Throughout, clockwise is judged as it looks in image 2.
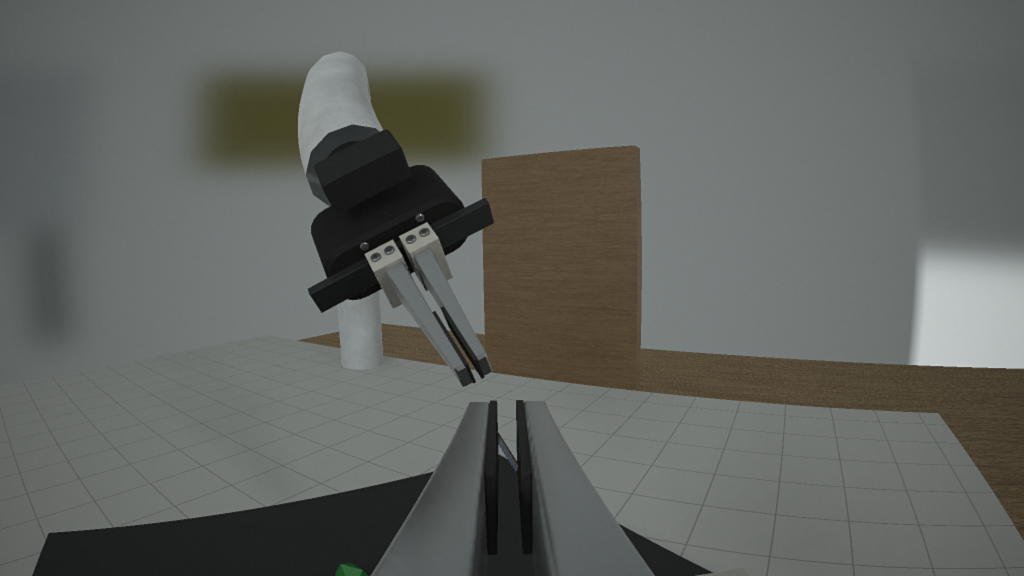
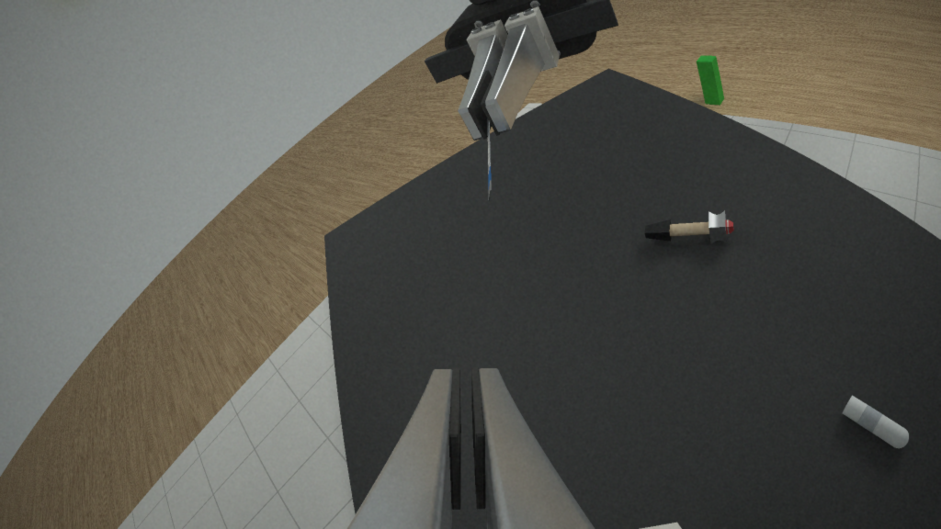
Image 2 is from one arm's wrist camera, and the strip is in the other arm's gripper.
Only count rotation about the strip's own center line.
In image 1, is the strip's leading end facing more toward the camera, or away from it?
away
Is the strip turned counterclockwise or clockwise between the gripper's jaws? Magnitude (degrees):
clockwise, 30°
